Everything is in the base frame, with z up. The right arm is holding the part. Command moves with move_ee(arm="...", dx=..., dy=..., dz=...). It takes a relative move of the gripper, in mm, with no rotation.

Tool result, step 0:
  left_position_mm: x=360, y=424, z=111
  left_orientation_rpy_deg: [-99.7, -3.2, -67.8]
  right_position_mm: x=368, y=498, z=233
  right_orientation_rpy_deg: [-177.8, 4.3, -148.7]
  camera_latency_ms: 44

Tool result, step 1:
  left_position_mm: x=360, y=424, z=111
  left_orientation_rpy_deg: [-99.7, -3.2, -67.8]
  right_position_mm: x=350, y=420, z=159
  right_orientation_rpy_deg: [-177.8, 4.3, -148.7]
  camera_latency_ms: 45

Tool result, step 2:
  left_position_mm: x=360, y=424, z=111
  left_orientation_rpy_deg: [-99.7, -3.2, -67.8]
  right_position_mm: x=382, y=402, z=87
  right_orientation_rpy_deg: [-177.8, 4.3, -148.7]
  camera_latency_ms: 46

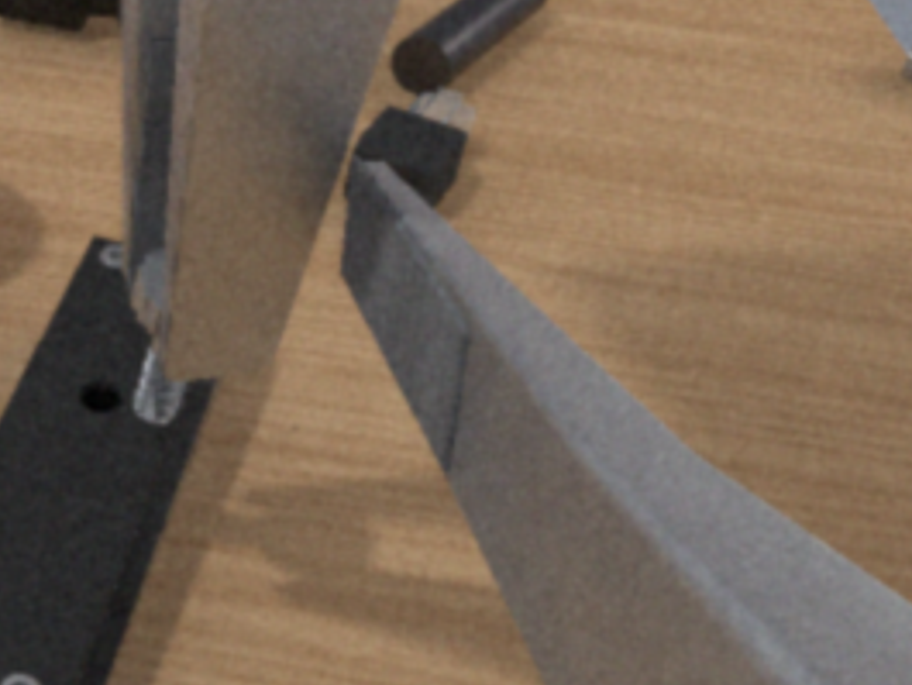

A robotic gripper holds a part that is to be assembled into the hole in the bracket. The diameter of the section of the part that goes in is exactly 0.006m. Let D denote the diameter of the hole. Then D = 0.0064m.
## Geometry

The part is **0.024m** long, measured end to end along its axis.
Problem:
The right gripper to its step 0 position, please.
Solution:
move_ee(arm="right", dx=-14, dy=96, dz=146)
